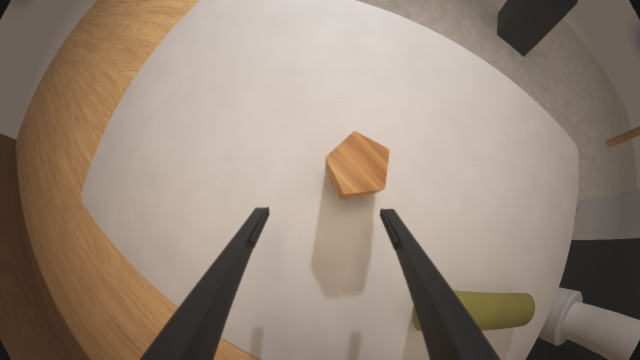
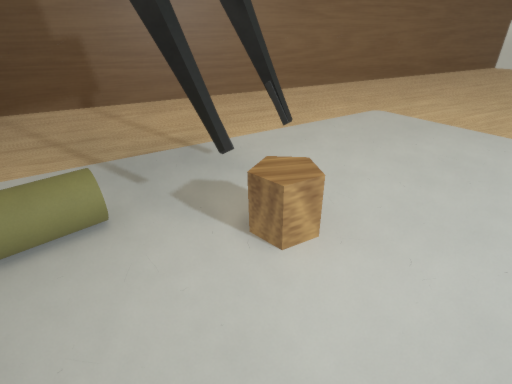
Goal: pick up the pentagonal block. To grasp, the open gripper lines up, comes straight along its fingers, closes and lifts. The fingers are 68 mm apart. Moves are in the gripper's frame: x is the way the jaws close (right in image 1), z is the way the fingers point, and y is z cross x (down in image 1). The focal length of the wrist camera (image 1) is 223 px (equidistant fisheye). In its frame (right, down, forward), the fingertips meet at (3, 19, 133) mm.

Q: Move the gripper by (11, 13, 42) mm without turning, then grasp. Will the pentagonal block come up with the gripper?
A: No

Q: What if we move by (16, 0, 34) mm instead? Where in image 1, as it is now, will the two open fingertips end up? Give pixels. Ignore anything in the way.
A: (300, 189) and (389, 190)

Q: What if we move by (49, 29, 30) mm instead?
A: (344, 226) and (424, 224)
